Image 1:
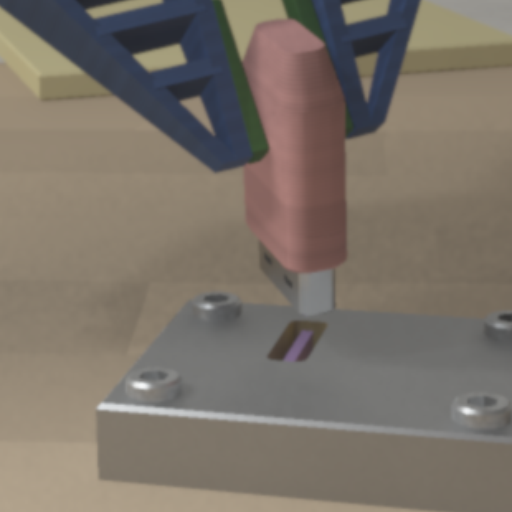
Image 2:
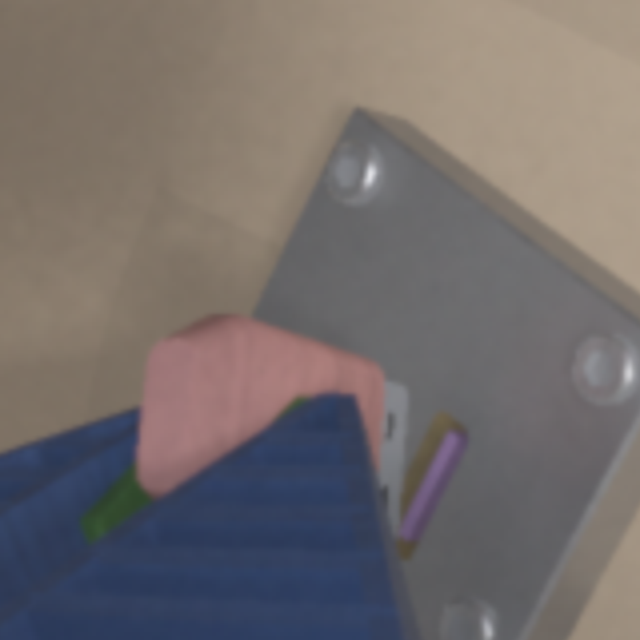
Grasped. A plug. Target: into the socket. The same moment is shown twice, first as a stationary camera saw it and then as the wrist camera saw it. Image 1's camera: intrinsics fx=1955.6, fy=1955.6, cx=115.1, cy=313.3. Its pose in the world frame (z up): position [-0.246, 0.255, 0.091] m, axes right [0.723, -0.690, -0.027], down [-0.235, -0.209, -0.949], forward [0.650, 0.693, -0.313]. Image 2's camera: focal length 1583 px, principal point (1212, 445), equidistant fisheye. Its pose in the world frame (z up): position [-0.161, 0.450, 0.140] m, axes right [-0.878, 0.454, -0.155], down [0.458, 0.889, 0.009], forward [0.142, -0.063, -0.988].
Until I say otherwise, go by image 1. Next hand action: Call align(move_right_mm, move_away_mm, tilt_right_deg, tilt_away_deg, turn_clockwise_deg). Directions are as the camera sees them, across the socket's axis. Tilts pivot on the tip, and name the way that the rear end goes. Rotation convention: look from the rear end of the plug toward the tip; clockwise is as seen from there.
align(0.2, 2.5, 2, 9, 33)
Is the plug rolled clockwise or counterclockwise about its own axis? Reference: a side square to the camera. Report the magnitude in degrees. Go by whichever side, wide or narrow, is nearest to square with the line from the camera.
counterclockwise, 21°
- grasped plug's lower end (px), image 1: (296, 288)
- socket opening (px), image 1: (298, 340)
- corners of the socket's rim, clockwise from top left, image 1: (291, 319), (329, 322), (305, 362), (264, 359)
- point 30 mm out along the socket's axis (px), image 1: (298, 107)
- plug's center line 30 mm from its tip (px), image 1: (289, 59)
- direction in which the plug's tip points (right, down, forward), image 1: [0.07, 0.89, 0.46]
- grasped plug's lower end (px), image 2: (384, 465)
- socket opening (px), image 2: (422, 486)
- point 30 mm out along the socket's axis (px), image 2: (218, 497)
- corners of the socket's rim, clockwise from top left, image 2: (439, 406), (473, 434), (407, 566), (375, 537)
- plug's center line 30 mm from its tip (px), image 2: (187, 420)
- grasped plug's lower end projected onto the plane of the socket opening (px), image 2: (430, 464)
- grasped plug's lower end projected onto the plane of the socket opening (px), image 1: (296, 346)
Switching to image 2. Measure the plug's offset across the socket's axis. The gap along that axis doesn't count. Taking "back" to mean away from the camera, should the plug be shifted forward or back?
back
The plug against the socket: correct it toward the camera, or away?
away
